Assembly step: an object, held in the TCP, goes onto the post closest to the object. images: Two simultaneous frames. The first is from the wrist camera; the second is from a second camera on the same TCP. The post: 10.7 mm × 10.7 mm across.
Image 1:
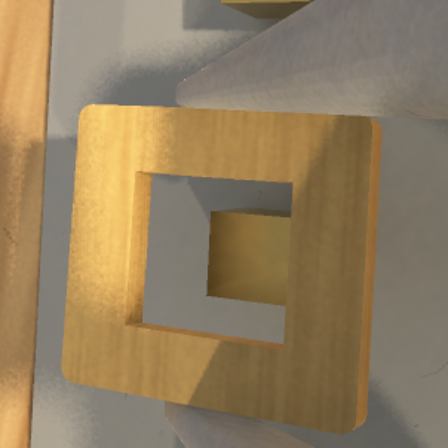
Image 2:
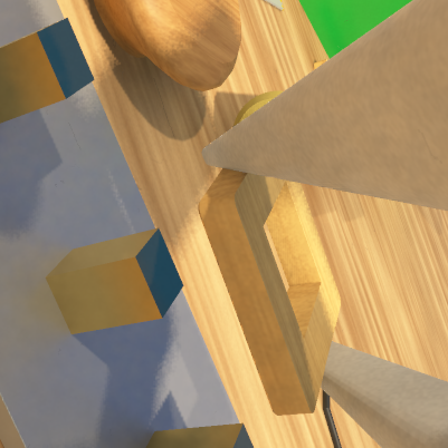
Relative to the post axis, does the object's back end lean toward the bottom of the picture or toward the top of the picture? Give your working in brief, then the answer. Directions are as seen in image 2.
Leading end at (260,262)
10 mm back along its center line: (329,250)
If it were straight, that would be at (327,248)
The difference has a component of 2.2 px toward the bottom of the picture
At about 7.25 px/mm, that's 2.2 / 7.25 = 0.3 mm
Its back end leans asin(0.3 / 10) = 2° that way, so its leading end points toward the top of the picture
Answer: Down

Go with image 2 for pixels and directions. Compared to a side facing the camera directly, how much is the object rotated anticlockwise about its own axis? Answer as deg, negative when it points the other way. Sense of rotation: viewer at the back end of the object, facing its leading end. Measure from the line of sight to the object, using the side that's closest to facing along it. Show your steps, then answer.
Across its leading end, its midline runs from (224,163) to (294,356)
Square to the camera, that would run from (237,156) to (284,372)
So it's rolled about 23° anticlockwise
Answer: 23

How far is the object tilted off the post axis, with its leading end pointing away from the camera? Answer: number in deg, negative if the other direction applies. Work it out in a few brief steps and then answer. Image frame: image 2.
If it were straight, the object would be seen about 69° from end-on
It's seen about 72° from end-on
Its back end leans 72 - 69 = 3° further from the camera, so its leading end points nearer to the camera
Answer: -3
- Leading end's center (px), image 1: (221,255)
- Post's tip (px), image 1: (251,258)
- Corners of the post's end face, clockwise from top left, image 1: (210,210), (299,218), (294,307), (206,295)
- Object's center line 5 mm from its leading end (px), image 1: (205,256)
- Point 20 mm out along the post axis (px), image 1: (202,269)
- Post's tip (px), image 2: (160,271)
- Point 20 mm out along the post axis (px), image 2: (281,246)
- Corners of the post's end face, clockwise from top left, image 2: (158,227), (183,285), (162,318), (135,256)
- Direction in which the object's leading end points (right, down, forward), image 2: [-0.82, 0.24, 0.52]
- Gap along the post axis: 16.5 mm
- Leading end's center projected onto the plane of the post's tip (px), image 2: (161,282)
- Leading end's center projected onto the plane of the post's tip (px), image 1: (260,247)
